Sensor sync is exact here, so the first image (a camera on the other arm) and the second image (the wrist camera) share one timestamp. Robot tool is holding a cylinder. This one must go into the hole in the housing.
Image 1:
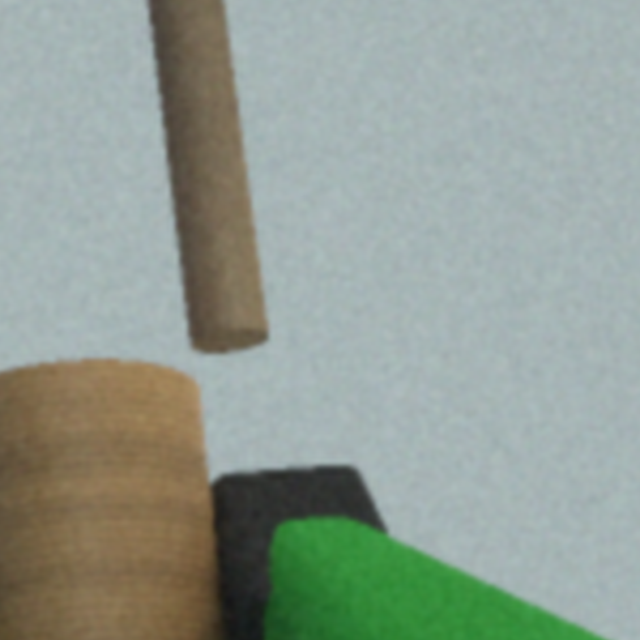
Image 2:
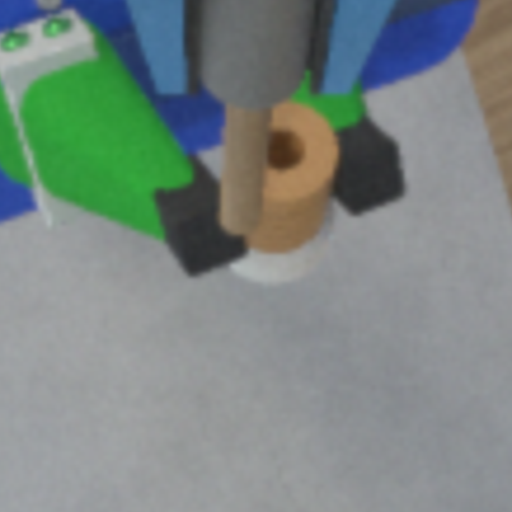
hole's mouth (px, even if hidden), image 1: [72, 402]
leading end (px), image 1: [229, 341]
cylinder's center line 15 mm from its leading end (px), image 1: [203, 140]
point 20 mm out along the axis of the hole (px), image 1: [49, 114]
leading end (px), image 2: [240, 216]
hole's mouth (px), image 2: [281, 149]
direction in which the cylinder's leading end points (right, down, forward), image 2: [-0.01, 0.56, 0.83]
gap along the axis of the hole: 7 mm
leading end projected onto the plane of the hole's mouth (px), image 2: [238, 238]
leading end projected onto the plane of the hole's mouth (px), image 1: [240, 438]

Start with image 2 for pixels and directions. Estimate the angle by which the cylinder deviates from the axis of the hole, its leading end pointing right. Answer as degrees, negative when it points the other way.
0

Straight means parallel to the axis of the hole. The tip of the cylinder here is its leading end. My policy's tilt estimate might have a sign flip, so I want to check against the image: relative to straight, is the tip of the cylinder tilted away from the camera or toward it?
The tip is tilted toward the camera.

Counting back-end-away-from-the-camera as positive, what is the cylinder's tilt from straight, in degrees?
3 degrees

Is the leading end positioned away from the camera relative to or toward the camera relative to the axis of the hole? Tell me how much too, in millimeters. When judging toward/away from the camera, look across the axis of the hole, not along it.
15 mm toward

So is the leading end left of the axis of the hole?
yes

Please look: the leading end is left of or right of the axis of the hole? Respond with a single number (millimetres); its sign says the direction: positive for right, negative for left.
-5

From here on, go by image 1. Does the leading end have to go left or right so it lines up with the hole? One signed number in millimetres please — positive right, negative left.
-11

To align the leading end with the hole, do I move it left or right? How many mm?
11 mm left
